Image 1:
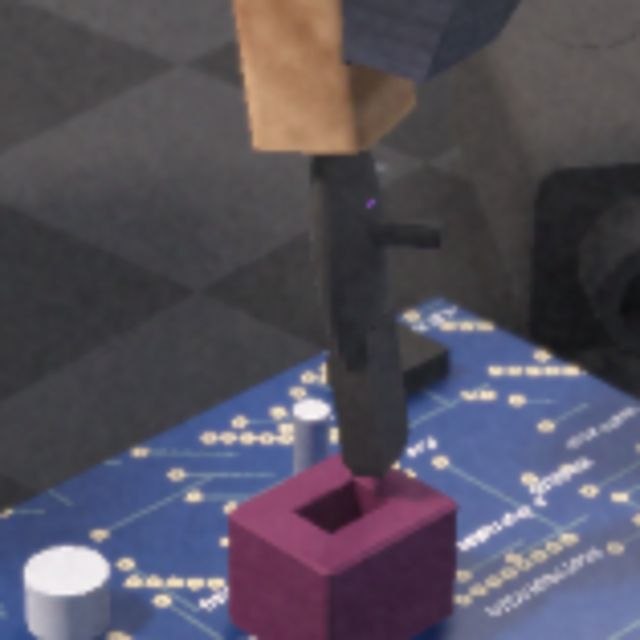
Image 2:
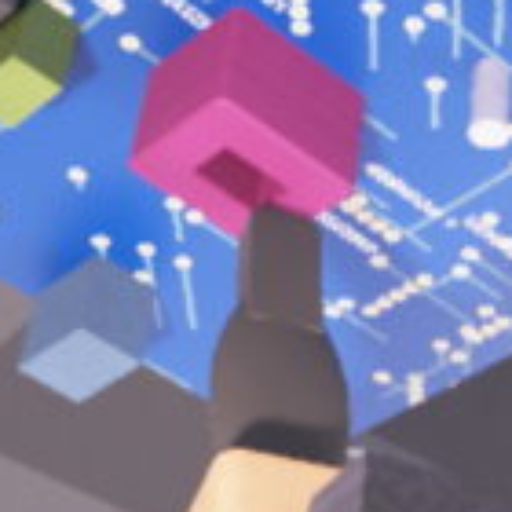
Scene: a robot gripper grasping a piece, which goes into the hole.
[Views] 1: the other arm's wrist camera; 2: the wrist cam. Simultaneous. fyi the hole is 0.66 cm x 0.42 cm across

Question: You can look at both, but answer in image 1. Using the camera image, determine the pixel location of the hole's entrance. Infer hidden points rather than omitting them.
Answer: (342, 505)
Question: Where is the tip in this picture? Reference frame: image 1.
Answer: (378, 465)
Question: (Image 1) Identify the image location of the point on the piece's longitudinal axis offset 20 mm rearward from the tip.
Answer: (348, 228)
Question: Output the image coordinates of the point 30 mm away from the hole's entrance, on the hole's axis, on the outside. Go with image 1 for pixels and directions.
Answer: (344, 161)
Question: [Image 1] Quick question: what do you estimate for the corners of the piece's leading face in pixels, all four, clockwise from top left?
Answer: (374, 452), (403, 454), (382, 478), (353, 476)
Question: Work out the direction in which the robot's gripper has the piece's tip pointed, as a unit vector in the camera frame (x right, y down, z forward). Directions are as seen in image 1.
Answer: [0.14, 0.88, 0.45]
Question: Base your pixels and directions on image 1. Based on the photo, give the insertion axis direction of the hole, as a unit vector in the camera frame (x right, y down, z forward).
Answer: [0.02, 0.82, 0.57]
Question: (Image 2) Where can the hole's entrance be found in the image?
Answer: (240, 181)
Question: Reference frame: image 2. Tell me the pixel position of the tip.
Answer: (278, 222)
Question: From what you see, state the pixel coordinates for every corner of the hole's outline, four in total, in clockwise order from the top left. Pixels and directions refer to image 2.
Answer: (192, 172), (226, 148), (289, 191), (254, 213)
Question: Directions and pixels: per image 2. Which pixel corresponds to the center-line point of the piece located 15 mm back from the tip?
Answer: (279, 361)
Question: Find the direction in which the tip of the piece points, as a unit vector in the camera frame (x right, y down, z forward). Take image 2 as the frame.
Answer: [-0.05, -0.66, 0.75]
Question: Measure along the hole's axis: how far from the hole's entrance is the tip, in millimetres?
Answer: 1.7 mm
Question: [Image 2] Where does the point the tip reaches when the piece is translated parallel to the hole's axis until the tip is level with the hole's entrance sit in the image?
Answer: (281, 206)
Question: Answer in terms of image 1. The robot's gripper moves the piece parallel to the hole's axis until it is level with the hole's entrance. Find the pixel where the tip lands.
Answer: (378, 483)
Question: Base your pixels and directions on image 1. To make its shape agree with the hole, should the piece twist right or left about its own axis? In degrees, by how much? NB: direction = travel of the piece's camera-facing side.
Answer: 23 degrees left
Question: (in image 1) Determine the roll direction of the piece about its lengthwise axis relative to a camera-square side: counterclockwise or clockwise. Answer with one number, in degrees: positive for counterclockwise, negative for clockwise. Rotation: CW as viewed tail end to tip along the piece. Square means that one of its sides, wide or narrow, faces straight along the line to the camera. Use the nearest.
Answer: -26
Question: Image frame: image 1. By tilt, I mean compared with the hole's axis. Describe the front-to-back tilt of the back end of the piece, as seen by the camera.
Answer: Leaning away from the camera
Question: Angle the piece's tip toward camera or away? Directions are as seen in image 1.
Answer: away
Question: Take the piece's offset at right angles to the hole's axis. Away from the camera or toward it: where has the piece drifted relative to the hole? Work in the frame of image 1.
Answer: Away from it
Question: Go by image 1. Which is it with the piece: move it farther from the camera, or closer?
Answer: Move it closer to the camera, 3.0 mm.
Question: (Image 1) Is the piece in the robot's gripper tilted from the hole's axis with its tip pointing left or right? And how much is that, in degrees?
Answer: 7 degrees right
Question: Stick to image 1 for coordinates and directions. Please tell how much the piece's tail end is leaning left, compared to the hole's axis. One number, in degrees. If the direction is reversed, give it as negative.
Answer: 7
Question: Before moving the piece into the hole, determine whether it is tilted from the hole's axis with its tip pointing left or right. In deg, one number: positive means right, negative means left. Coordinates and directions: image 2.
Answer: -6
